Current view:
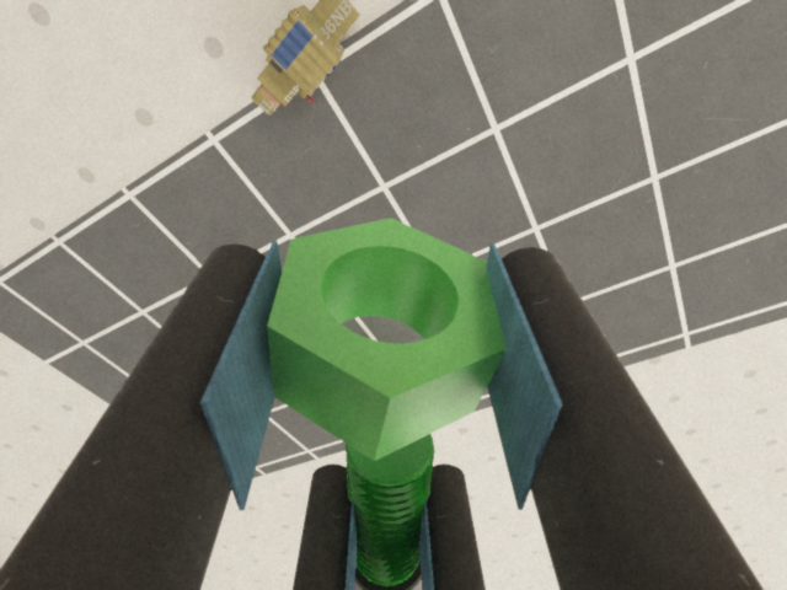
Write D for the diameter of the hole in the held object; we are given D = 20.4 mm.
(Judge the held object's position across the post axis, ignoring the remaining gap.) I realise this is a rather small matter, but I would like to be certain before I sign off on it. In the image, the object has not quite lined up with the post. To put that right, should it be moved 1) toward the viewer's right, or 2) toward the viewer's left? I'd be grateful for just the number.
1

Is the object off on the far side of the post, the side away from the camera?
No

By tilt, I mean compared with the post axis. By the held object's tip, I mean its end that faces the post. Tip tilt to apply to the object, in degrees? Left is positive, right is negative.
-7°

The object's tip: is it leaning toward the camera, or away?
away
